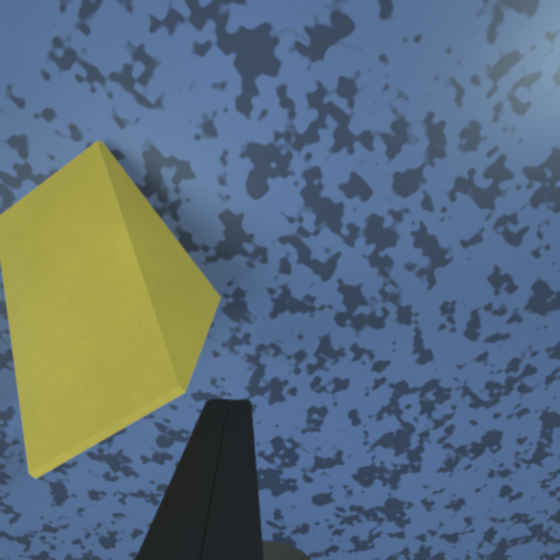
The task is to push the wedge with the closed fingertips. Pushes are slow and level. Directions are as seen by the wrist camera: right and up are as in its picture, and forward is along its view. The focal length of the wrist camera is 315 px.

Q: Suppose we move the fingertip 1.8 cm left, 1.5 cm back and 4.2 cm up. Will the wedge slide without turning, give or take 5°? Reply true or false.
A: false

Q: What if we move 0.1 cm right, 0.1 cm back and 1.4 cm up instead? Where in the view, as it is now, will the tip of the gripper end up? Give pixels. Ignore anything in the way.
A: (233, 359)

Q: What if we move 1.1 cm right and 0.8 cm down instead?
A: (266, 430)

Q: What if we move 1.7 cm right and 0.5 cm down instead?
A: (286, 420)
